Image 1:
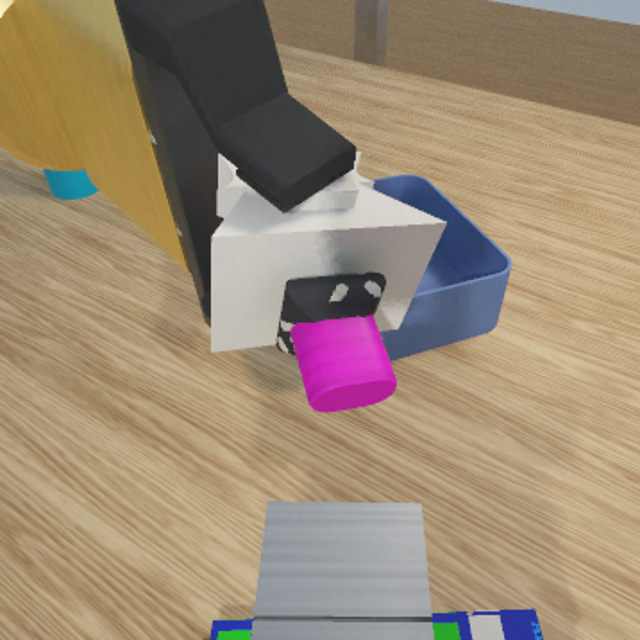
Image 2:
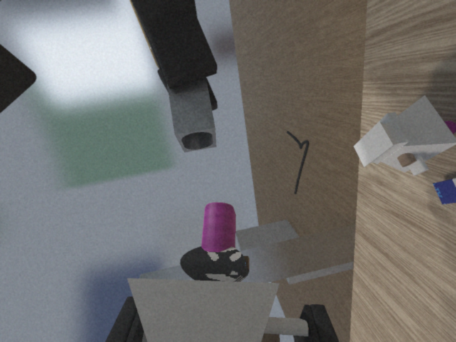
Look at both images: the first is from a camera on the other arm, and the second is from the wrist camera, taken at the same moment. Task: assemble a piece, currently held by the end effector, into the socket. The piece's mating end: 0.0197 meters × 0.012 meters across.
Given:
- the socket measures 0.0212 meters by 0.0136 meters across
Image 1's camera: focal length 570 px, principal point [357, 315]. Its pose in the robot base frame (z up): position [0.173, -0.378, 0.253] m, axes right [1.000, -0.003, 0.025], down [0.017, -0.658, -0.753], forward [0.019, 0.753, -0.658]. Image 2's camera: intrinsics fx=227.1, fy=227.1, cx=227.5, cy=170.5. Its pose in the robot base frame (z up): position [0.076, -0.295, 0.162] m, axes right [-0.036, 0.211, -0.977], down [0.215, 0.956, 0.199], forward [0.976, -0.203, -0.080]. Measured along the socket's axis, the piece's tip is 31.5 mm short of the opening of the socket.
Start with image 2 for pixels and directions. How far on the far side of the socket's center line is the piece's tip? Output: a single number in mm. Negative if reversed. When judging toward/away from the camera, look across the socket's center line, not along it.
+1.8

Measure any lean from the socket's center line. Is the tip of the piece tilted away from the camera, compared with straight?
Yes

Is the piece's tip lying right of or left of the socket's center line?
right

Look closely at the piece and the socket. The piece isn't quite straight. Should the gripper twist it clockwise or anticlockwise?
clockwise

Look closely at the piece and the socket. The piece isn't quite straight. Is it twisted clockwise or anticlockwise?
anticlockwise

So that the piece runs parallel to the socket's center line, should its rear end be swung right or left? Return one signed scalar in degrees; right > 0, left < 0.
+13

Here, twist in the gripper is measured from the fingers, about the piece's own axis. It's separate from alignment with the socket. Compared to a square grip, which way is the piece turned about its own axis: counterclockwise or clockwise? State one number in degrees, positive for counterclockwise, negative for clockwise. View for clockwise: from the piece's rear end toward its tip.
+8

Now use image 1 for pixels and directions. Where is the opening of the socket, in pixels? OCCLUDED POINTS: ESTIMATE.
[343, 527]

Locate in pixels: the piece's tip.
[354, 396]

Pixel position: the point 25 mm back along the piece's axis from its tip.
[325, 303]

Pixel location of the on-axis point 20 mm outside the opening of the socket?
[345, 428]

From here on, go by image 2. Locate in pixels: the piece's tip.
[221, 210]

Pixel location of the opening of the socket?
[198, 141]

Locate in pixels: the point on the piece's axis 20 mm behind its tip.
[218, 259]

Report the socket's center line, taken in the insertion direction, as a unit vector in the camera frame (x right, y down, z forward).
[-0.19, -0.96, 0.20]

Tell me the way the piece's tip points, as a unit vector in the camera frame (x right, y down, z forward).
[0.04, -0.88, 0.48]

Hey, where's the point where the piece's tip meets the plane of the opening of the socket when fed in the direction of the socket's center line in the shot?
[208, 141]

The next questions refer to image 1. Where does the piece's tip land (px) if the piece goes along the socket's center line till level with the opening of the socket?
[354, 540]
